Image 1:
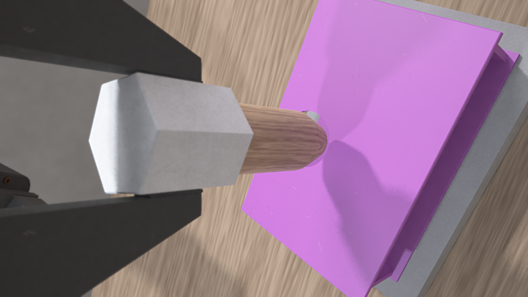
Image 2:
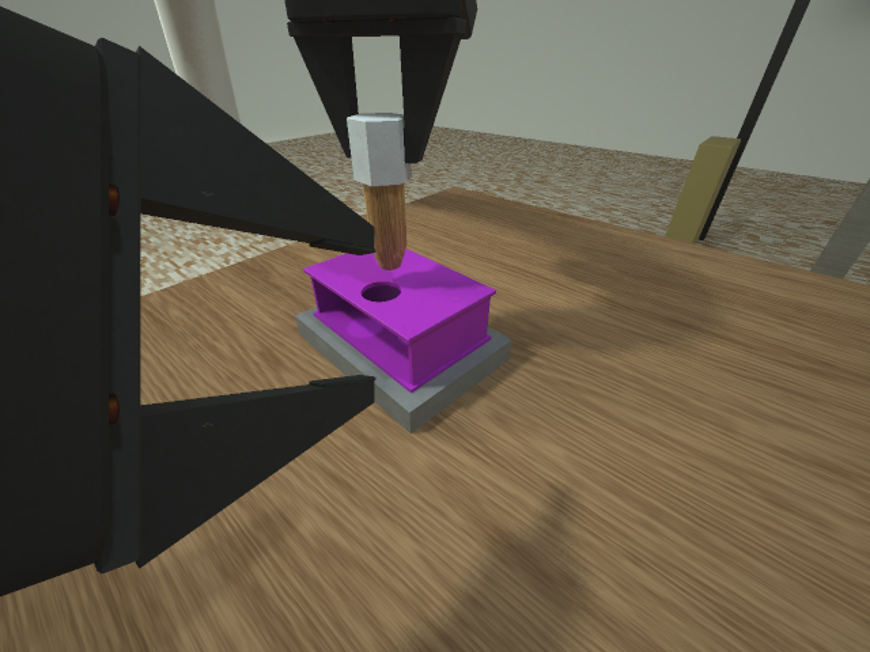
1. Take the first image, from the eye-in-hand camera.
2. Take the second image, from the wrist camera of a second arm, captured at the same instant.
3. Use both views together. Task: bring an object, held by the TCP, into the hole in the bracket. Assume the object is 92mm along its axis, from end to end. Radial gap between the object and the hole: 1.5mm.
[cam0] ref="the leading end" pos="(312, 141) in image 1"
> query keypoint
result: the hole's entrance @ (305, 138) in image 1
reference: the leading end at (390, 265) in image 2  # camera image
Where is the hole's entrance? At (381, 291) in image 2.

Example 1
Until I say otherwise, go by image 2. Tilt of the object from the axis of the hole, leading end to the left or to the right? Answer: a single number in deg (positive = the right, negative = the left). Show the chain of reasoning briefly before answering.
Leading end at (390, 265)
50 mm back along its center line: (384, 193)
If it were straight, that would be at (384, 193)
The difference has a component of 0.0 px to the right
At about 1.6 px/mm, that's 0.0 / 1.6 = 0.0 mm
Its rear end leans asin(0.0 / 50) = 0° that way
Answer: 0

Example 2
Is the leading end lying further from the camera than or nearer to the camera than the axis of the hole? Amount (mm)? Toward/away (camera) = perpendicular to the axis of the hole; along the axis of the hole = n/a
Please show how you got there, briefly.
Image 2: leading end at (390, 265), hole at (381, 291)
Image 1: leading end at (312, 141), hole at (305, 138)
Let g be the gap along the axis, d the offset away from image 2's camera, and s the offset to the right in image 2
s ≈ 7.8 mm
In image 2 it looks 17.9 mm out along the axis: 0.86 g + 0.5 d - 0.01 s = 17.9
In image 1 it looks -3.3 mm out along the axis: 0.57 g - 0.71 d - 0.42 s = -3.3
Solving: g = 14.2 mm, d = 11.5 mm
Answer: 11.5 mm further
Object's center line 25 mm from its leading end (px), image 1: (277, 140)
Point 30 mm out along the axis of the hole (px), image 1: (266, 137)
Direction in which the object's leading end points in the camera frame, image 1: [0.65, 0.00, 0.76]
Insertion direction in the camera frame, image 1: [0.65, 0.00, 0.76]
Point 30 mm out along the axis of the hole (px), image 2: (377, 251)
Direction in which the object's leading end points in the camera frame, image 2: [0.00, 0.81, 0.59]
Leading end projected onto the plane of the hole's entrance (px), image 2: (391, 282)
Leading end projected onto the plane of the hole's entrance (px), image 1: (329, 141)
